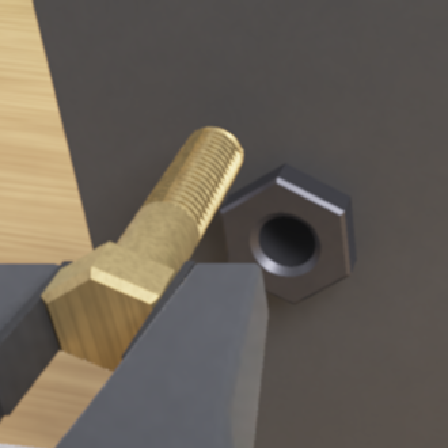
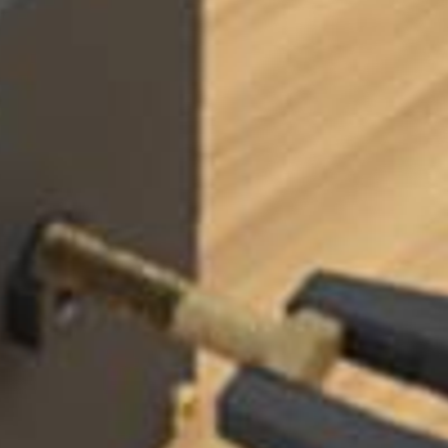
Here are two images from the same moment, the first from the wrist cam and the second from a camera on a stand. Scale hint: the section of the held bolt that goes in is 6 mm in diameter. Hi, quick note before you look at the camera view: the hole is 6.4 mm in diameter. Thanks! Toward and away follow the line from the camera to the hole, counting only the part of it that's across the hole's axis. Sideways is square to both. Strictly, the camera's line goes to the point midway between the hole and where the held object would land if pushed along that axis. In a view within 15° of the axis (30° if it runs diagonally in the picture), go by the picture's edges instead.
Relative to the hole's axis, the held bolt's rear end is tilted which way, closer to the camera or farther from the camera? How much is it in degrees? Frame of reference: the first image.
4° farther
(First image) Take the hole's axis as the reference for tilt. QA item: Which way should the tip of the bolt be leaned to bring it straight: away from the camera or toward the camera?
The tip should be leaned 4° away from the camera.
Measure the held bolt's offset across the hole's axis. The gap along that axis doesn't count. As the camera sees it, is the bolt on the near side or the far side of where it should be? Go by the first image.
the near side
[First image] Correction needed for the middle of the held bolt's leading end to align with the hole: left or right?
Right
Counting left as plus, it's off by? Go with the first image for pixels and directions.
11 mm
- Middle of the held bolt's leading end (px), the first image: (215, 151)
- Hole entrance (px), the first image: (285, 245)
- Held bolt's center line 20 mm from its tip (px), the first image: (155, 249)
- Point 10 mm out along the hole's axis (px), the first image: (264, 288)
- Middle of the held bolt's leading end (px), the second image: (46, 248)
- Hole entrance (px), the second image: (72, 288)
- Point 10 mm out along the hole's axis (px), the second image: (155, 320)
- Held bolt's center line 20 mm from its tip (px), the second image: (215, 324)
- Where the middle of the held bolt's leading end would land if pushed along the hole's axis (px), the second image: (43, 246)
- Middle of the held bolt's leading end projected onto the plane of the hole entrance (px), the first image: (216, 150)
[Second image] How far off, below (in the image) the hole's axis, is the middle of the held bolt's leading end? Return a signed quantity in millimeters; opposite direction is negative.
-3
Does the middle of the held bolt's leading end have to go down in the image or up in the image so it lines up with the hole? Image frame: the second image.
Down
